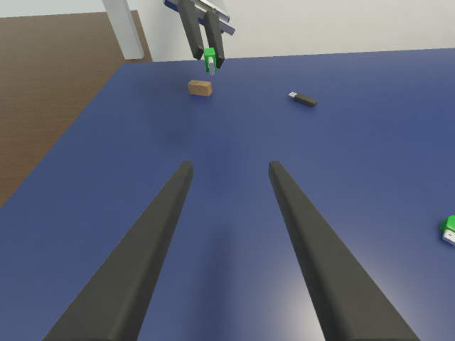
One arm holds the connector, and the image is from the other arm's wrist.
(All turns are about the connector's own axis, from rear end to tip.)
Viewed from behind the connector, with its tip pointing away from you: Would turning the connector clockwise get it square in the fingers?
no

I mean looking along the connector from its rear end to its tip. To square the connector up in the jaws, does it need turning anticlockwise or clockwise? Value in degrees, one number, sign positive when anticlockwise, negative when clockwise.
31

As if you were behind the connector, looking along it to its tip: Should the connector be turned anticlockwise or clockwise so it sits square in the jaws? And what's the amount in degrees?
31° anticlockwise

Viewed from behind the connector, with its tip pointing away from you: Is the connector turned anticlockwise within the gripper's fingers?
no

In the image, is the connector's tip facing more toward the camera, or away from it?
toward
